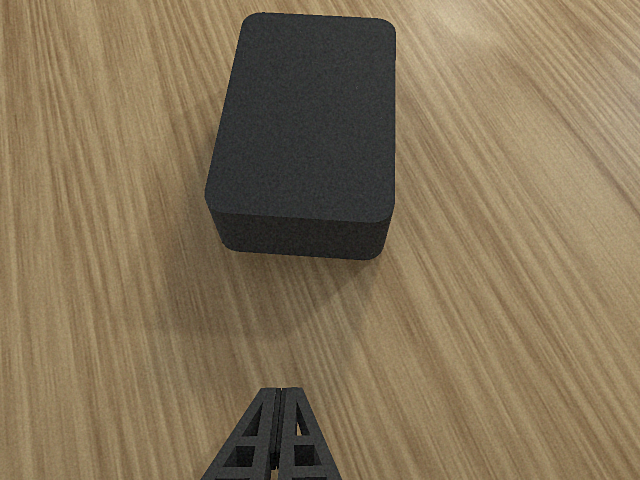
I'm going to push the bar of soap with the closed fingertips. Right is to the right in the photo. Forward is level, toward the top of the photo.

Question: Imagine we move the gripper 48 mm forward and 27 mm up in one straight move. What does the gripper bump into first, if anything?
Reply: Nothing

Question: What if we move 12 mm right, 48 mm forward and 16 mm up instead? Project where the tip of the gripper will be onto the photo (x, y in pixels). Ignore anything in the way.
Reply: [326, 214]

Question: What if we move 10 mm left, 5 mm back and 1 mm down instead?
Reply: [245, 417]

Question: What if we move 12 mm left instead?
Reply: [236, 396]

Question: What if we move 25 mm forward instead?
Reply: [285, 306]

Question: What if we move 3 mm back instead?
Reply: [281, 406]
